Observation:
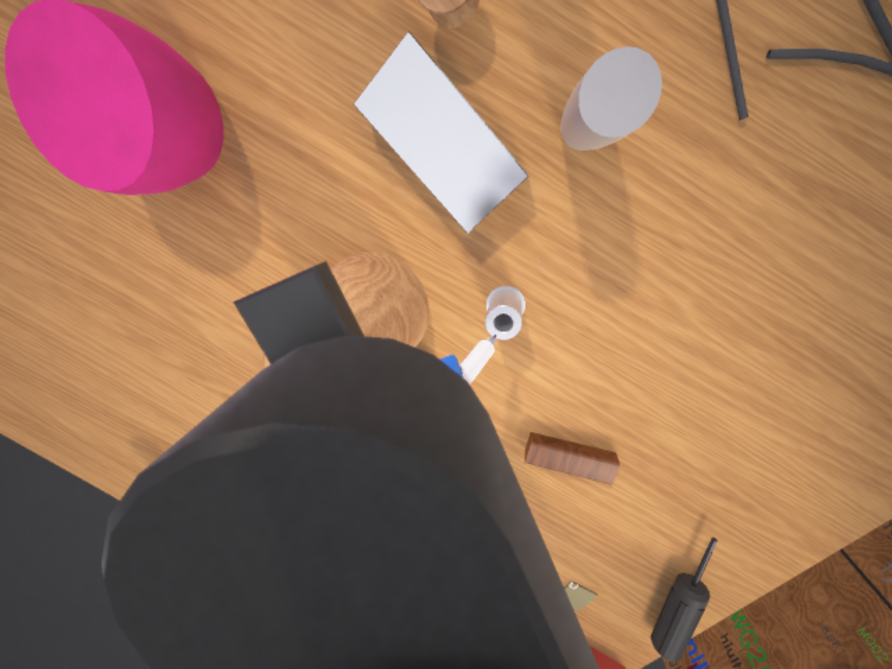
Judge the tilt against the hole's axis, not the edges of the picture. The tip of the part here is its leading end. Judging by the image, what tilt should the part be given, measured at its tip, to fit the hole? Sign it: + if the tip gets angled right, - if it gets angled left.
-16°
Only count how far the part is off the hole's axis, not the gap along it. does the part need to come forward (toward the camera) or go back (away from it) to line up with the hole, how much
forward, 5 mm
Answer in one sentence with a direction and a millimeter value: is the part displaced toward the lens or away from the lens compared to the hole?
It is displaced 5 mm away from the lens.
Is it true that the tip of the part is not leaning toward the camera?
No
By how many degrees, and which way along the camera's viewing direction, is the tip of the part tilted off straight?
9° toward the camera
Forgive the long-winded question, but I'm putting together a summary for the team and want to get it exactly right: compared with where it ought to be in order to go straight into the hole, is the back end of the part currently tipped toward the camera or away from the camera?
Away
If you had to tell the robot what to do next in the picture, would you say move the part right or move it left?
I'd say move it right.
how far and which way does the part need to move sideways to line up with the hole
3 mm right
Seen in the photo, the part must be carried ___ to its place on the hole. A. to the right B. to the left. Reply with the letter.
A
